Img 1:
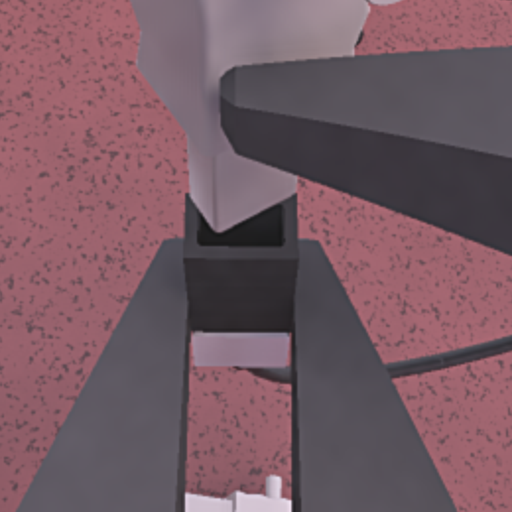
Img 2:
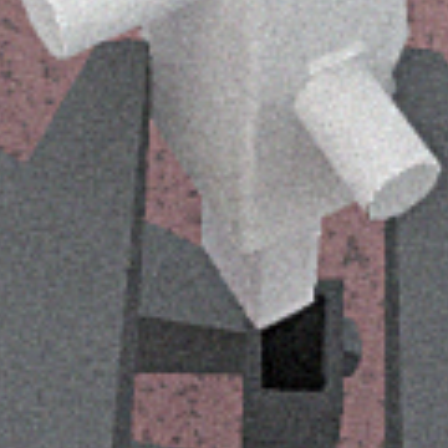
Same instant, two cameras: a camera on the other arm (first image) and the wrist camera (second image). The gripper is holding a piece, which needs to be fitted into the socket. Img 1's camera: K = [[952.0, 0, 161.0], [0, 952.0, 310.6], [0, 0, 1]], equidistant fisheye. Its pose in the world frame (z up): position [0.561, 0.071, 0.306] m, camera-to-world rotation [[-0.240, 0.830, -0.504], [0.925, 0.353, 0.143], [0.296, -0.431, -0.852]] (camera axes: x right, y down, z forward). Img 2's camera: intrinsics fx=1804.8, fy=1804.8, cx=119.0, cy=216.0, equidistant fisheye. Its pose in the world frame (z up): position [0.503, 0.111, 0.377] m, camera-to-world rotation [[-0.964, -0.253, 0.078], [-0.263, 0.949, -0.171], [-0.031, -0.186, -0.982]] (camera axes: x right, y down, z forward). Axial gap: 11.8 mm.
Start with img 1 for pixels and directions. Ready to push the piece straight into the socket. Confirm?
Not yet. Roll the piece 31.8 degrees clockwise, as seen from its back end. Shift the piece 3.5 mm farther from the camera. Then push it straight in.

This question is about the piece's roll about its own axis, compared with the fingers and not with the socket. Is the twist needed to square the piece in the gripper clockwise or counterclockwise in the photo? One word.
clockwise
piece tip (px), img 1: (243, 194)
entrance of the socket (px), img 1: (241, 224)
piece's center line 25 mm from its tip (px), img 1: (246, 22)
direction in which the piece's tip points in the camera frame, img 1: [0.06, 0.44, 0.90]
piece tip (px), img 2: (256, 272)
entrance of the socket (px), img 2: (294, 340)
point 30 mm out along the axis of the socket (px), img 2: (308, 145)
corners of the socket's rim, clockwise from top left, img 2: (263, 290), (327, 292), (325, 392), (260, 390)
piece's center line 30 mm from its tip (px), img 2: (267, 51)
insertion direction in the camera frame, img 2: [0.05, 0.53, 0.85]
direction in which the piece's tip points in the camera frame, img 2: [0.04, 0.52, 0.85]
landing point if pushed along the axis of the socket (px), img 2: (253, 341)
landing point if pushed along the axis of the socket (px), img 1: (242, 252)

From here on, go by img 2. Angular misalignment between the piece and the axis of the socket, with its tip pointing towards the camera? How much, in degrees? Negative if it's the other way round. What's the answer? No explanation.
-0.7
